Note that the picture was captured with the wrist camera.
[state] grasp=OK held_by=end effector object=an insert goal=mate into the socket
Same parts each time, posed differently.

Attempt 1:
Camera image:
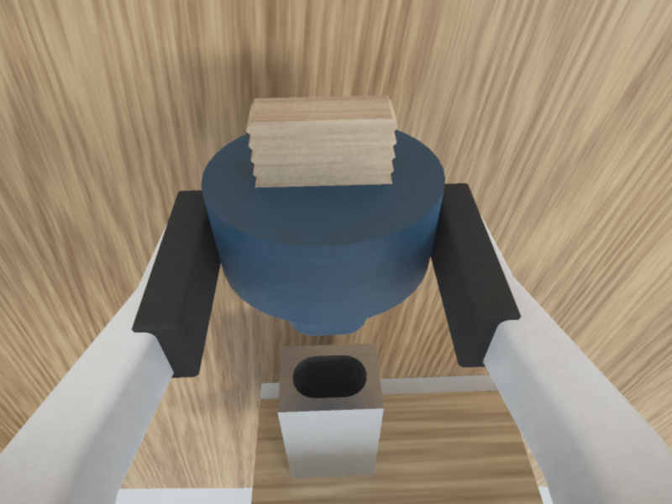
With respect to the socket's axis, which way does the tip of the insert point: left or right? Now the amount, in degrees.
0°

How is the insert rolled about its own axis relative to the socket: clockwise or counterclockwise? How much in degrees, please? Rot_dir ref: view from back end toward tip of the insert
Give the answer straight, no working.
0°

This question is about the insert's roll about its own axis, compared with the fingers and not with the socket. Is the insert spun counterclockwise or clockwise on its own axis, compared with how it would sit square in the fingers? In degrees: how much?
0°

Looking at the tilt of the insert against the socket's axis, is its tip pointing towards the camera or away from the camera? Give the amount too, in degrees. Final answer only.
0°

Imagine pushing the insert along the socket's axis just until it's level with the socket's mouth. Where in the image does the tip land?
[329, 375]

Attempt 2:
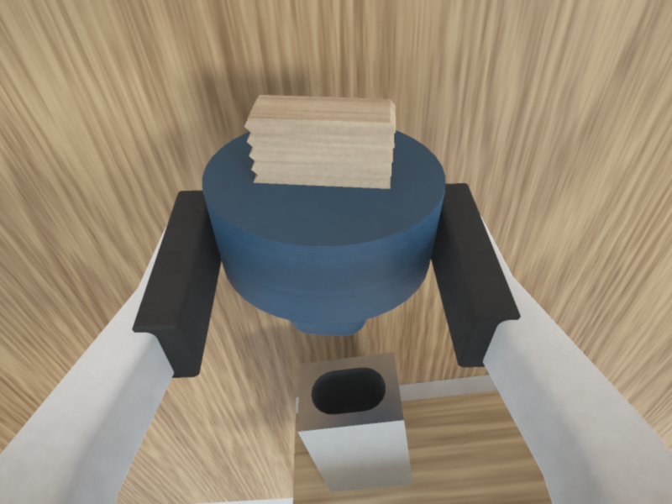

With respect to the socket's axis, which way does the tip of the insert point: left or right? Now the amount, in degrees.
9° left

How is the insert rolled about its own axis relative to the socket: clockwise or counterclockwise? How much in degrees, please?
7° clockwise

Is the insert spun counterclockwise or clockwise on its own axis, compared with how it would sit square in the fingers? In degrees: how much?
7° clockwise

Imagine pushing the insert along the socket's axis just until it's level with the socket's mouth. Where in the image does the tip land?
[346, 377]

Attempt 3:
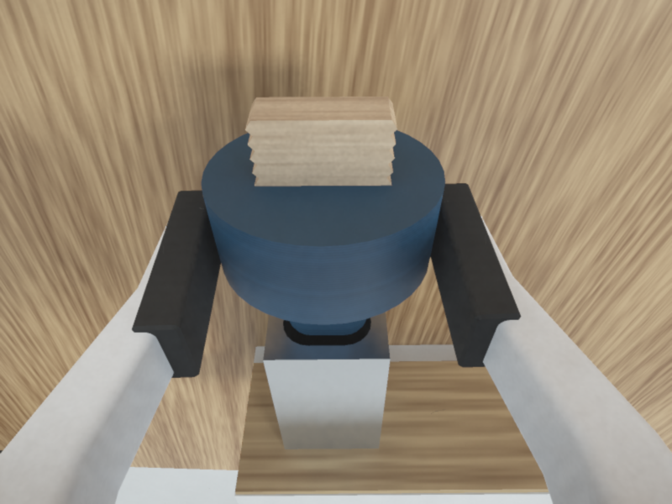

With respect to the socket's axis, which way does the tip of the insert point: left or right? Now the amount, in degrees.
1° left

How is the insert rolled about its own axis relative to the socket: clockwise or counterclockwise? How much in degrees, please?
0°

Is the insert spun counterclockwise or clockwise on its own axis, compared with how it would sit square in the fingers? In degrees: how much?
2° clockwise

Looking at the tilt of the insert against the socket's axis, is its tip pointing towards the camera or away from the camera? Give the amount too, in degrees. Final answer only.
0°

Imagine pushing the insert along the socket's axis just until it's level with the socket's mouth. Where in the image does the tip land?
[327, 317]

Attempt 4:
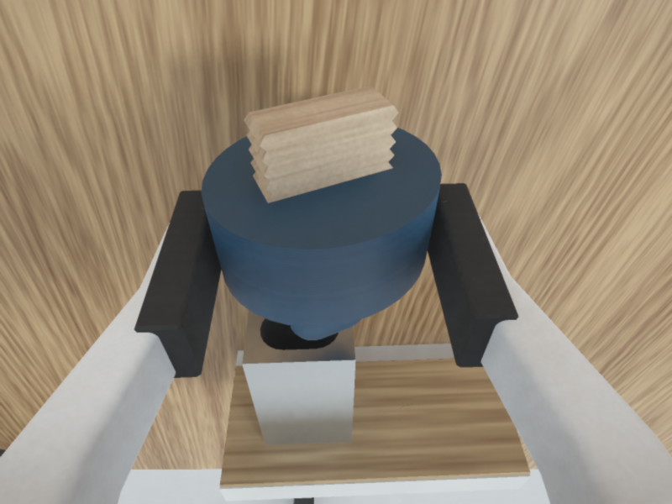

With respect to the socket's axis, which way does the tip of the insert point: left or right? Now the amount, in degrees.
0°

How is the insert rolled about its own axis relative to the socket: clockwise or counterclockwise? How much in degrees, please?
23° counterclockwise

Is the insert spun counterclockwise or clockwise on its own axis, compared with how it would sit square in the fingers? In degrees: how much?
23° counterclockwise

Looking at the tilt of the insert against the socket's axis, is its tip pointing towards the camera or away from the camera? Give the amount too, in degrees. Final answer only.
0°

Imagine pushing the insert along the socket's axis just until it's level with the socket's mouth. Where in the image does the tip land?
[328, 343]

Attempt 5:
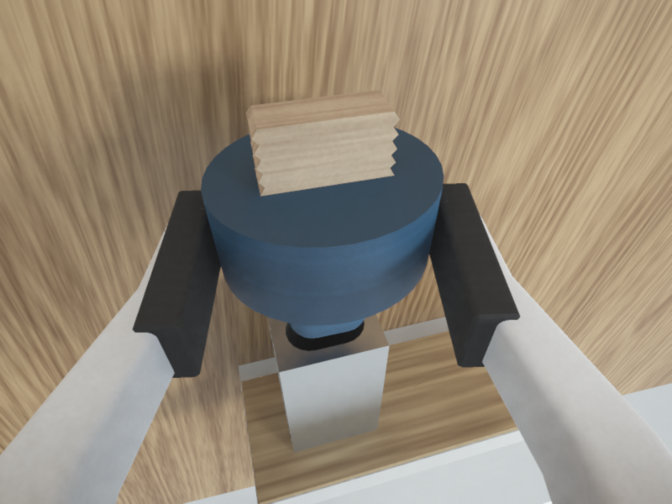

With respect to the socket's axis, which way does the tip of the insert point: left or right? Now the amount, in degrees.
0°

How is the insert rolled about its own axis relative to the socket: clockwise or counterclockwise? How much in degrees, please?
1° clockwise

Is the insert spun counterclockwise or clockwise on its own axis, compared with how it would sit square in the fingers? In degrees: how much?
12° counterclockwise

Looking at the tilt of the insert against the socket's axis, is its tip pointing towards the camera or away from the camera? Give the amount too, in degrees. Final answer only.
0°

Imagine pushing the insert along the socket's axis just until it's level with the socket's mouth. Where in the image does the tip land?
[328, 341]

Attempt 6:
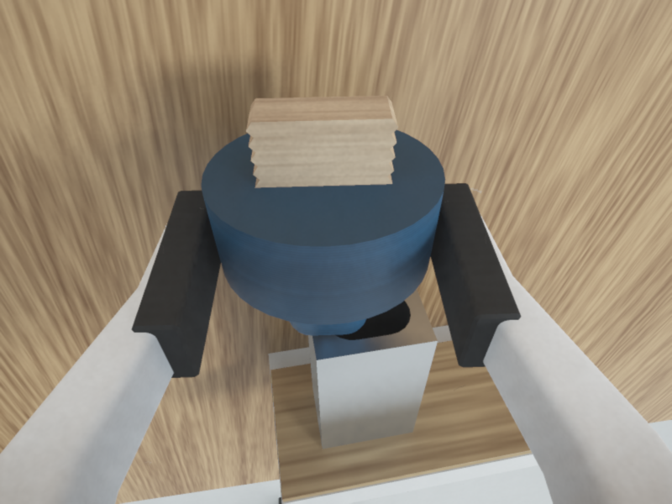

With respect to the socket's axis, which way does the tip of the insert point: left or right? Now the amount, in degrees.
0°

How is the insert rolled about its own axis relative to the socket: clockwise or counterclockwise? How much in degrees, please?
8° clockwise

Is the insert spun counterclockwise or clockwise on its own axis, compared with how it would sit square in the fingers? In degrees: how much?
0°

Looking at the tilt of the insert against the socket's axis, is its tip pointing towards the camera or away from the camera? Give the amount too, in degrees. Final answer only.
0°

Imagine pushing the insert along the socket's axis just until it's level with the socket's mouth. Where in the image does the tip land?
[328, 318]

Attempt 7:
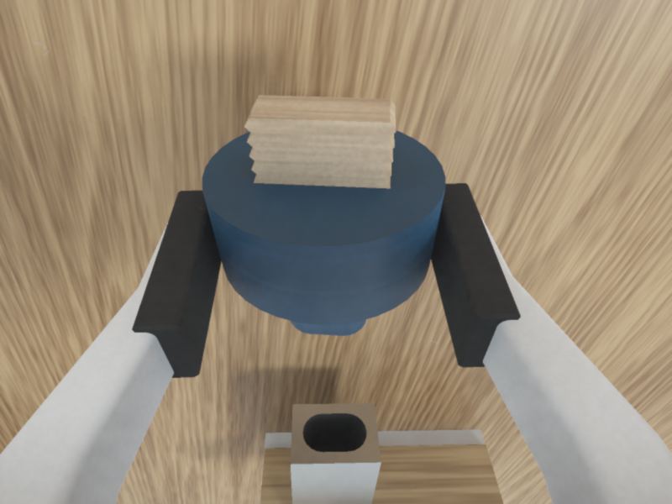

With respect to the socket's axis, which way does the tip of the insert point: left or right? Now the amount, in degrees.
2° right

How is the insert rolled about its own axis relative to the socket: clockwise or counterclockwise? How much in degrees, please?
6° clockwise

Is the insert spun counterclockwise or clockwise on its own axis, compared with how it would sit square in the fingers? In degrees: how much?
6° clockwise

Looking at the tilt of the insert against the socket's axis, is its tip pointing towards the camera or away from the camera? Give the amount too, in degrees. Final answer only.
5° away

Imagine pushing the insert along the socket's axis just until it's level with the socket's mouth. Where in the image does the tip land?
[322, 438]

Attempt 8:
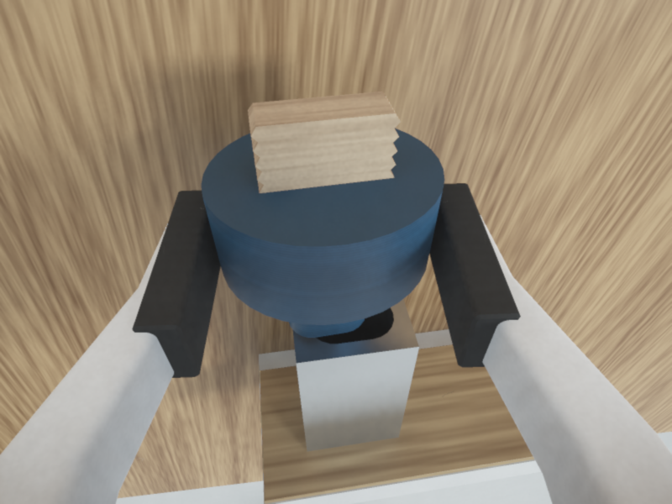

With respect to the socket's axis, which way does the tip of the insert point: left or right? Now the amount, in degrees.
0°

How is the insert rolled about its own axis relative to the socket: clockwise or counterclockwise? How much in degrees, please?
2° counterclockwise

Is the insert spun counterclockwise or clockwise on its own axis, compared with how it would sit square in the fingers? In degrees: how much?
9° counterclockwise

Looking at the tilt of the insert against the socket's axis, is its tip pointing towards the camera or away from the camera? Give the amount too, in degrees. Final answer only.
0°

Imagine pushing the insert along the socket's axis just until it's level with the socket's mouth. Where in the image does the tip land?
[327, 319]
